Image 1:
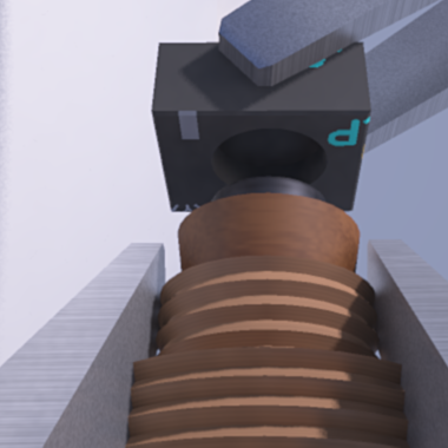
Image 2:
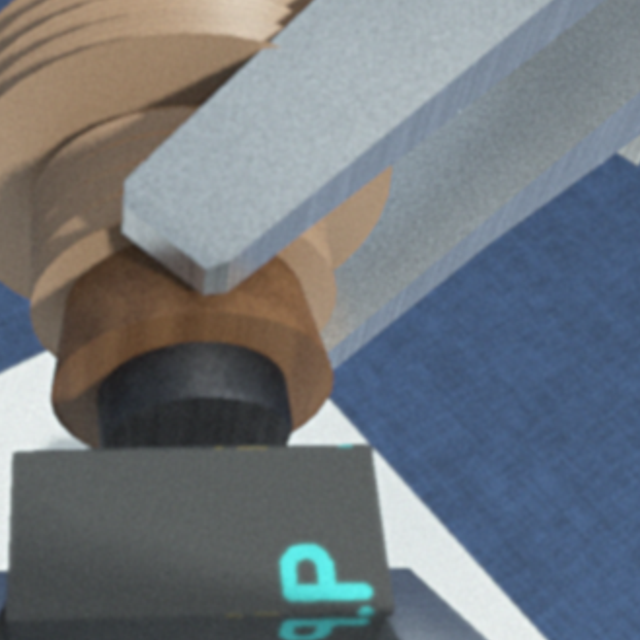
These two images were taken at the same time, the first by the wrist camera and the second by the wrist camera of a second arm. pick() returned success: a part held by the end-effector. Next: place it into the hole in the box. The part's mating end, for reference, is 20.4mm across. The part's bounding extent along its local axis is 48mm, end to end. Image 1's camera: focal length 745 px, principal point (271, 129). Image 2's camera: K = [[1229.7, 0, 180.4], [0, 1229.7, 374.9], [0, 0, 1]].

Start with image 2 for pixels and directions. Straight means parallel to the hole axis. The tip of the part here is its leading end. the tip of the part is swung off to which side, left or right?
right
